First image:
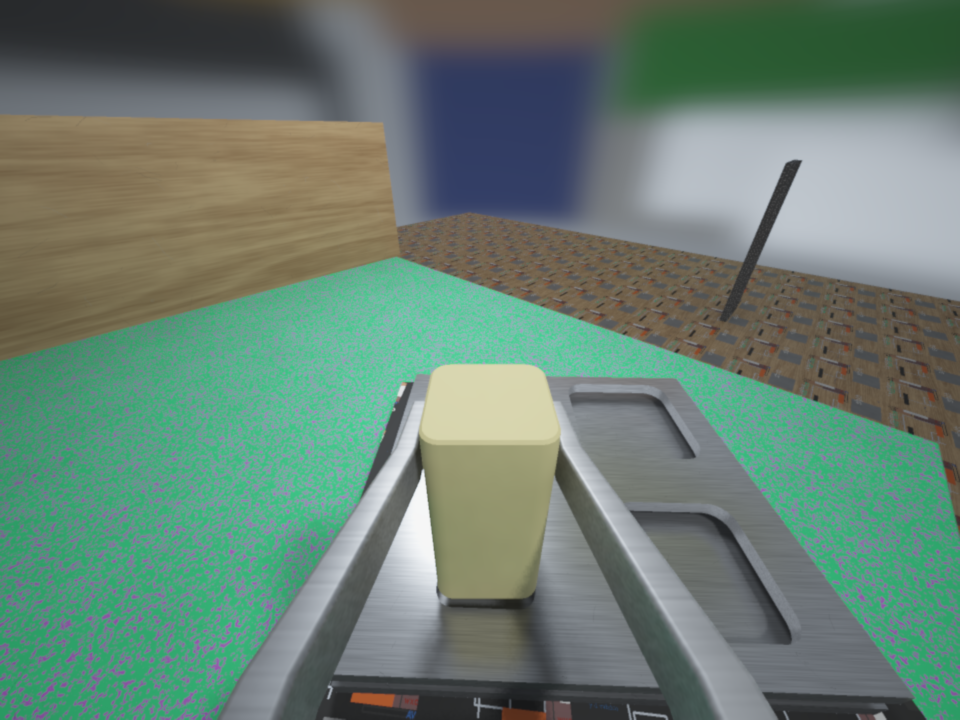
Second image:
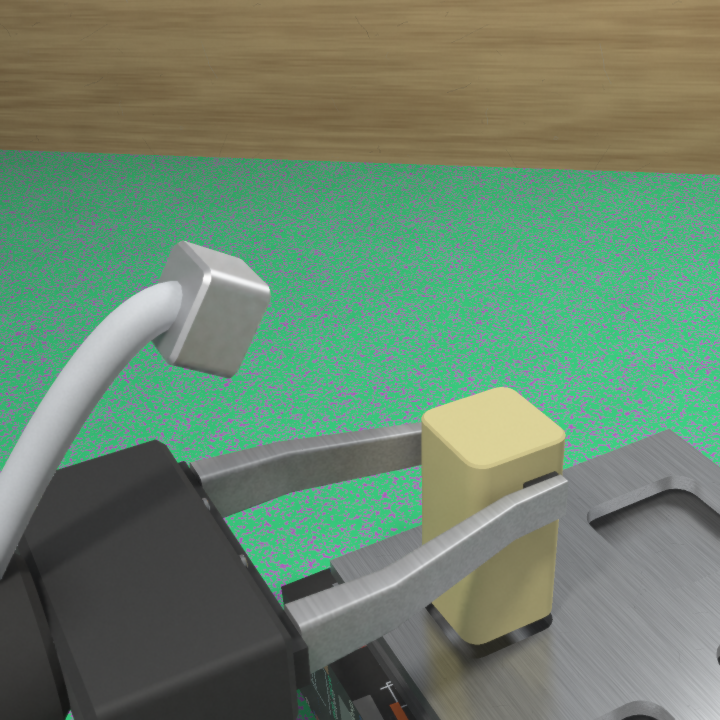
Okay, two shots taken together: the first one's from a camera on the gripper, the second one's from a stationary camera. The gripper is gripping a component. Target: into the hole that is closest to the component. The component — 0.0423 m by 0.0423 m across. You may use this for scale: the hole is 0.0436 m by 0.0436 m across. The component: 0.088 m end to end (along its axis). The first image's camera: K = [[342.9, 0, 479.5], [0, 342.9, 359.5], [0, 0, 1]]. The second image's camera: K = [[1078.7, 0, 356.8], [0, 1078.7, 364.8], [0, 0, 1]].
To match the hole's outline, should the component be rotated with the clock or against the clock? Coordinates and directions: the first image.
with

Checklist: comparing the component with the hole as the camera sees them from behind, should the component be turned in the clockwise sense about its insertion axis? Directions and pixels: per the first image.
Yes

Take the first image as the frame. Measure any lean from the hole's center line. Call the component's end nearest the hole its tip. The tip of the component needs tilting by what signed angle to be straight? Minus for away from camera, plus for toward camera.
-2°

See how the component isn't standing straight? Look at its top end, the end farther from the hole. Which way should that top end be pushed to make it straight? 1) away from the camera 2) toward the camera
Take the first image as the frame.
2
